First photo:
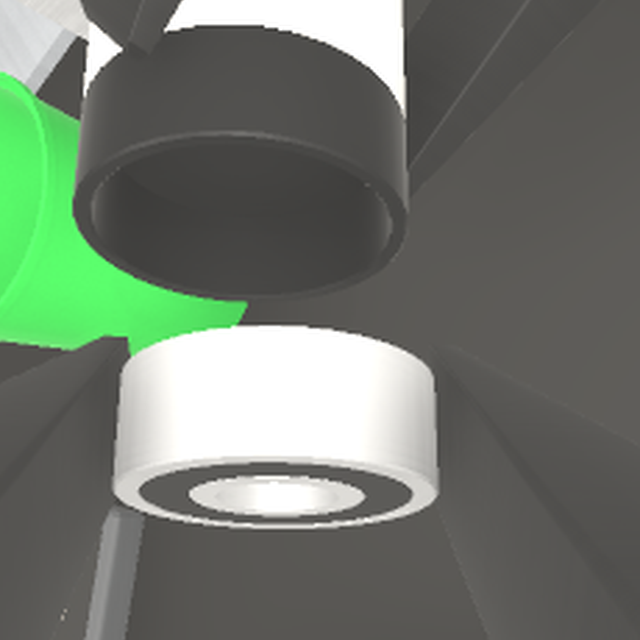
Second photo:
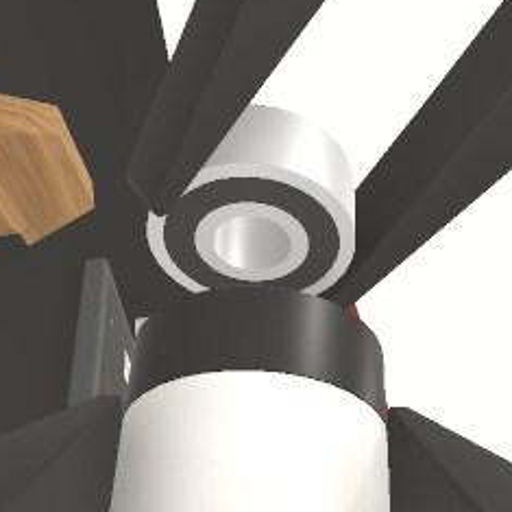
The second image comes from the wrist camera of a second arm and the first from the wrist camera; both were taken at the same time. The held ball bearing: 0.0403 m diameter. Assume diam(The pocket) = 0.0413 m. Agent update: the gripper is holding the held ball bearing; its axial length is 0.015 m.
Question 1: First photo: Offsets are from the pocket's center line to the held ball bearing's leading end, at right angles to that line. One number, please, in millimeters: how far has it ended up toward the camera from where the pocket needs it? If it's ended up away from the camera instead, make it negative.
+2 mm

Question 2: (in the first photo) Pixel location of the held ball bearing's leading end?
(279, 388)

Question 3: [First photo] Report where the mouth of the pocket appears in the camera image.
(243, 233)

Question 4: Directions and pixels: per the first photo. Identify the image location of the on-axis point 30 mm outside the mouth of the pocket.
(236, 438)

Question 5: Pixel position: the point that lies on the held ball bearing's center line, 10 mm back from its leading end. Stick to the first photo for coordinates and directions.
(278, 462)

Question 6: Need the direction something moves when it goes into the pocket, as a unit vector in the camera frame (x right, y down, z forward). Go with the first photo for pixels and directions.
[0.00, -0.95, 0.31]

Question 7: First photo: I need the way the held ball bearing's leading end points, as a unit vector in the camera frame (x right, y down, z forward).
[0.00, -0.95, 0.31]

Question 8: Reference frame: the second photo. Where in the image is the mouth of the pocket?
(259, 362)

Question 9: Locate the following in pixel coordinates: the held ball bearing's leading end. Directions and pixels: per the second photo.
(251, 244)

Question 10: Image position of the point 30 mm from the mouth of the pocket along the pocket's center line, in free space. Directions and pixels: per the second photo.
(265, 238)

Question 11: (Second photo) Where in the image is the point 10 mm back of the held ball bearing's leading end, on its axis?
(254, 205)

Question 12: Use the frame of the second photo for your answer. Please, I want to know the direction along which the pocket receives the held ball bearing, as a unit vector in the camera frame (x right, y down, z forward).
[-0.02, 0.90, -0.44]

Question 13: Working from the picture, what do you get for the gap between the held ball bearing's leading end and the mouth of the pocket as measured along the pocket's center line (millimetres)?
24 mm

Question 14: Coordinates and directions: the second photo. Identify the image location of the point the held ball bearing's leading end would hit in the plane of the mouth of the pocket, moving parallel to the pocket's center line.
(245, 346)

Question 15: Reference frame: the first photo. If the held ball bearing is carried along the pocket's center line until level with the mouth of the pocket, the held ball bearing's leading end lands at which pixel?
(282, 228)
